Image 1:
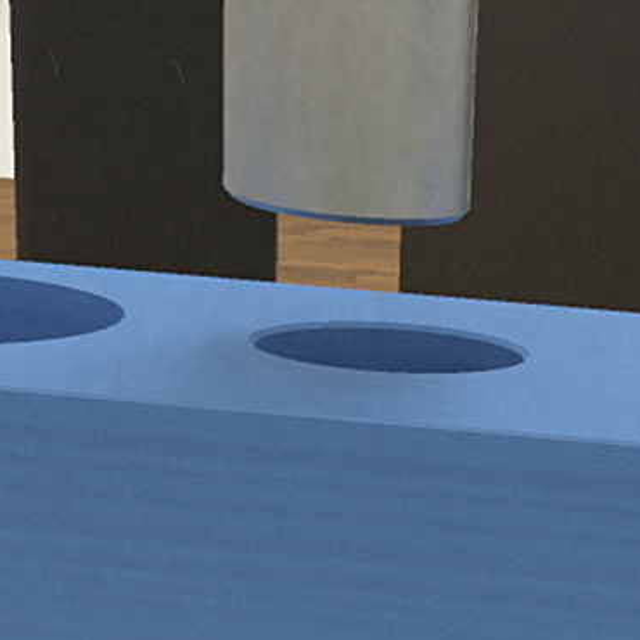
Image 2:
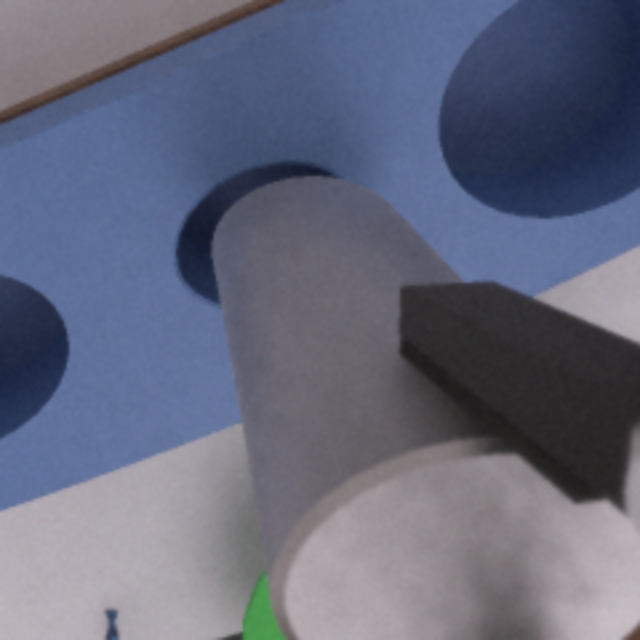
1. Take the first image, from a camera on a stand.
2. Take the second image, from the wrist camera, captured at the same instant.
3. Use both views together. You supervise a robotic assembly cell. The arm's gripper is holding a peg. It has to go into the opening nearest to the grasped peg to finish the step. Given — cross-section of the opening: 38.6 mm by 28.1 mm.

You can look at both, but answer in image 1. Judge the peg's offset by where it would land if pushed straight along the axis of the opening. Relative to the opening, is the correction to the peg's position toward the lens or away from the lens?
Toward the lens

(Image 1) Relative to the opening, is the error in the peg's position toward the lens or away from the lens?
Away from the lens

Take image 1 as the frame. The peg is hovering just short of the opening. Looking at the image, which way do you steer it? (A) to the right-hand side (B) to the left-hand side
A

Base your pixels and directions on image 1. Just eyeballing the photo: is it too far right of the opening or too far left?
It's too far left.

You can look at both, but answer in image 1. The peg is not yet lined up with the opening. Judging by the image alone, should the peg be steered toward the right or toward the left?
Toward the right
